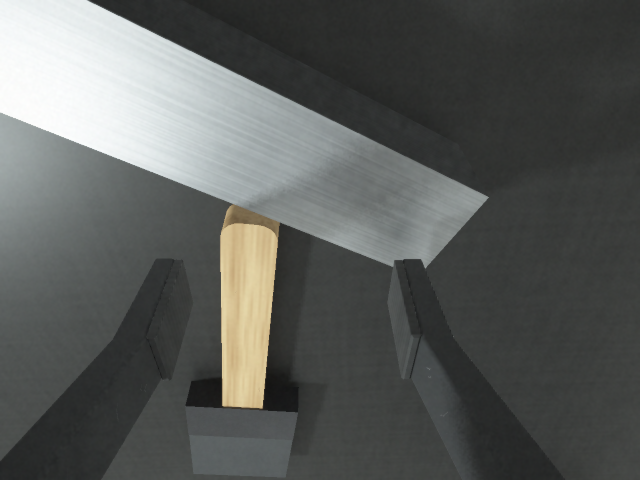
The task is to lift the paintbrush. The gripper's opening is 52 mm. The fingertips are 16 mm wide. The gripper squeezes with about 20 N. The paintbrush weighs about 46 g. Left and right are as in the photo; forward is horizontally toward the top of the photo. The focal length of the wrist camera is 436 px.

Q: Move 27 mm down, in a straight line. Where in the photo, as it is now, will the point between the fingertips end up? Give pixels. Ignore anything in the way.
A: (293, 219)

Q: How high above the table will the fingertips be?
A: 11 mm

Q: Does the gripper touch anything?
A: Yes

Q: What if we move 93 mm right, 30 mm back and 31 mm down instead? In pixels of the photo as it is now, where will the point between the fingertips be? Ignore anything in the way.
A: (553, 278)

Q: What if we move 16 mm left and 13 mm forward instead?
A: (219, 241)

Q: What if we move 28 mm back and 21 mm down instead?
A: (296, 298)

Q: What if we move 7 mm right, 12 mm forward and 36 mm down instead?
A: (316, 170)

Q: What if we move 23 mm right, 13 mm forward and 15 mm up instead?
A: (391, 285)

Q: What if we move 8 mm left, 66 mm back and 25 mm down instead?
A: (279, 357)

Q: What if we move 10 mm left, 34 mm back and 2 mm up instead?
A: (260, 366)
